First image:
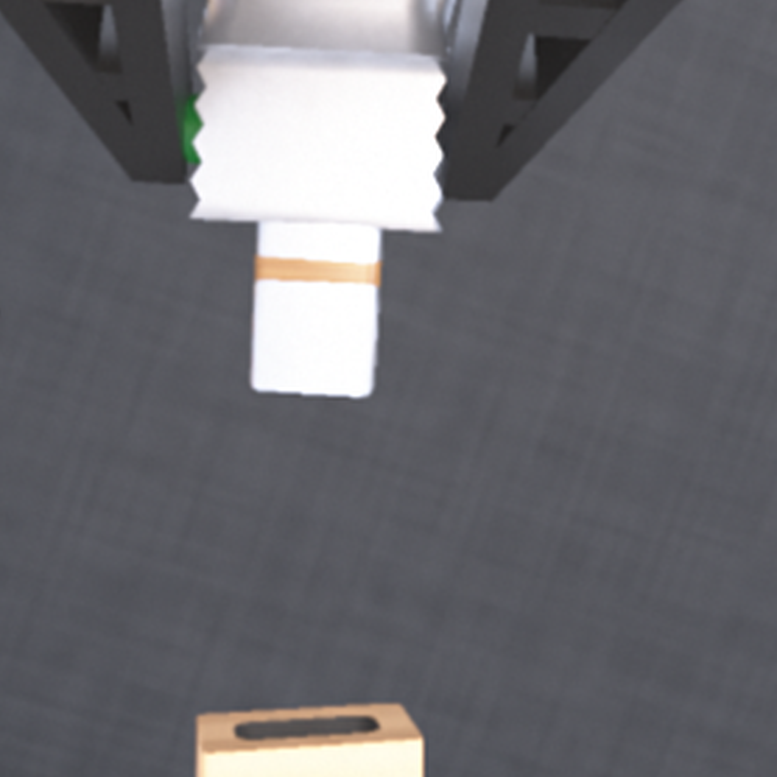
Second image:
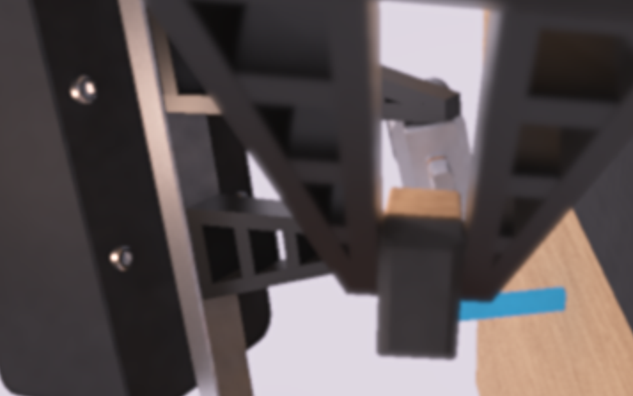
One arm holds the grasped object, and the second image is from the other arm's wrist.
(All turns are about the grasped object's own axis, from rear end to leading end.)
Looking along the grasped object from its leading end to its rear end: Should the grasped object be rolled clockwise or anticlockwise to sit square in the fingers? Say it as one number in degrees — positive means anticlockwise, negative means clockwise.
-7.8
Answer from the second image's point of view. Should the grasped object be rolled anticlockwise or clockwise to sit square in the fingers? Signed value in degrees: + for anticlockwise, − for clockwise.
-7.8
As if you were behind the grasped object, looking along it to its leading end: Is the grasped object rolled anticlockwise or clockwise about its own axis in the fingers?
clockwise
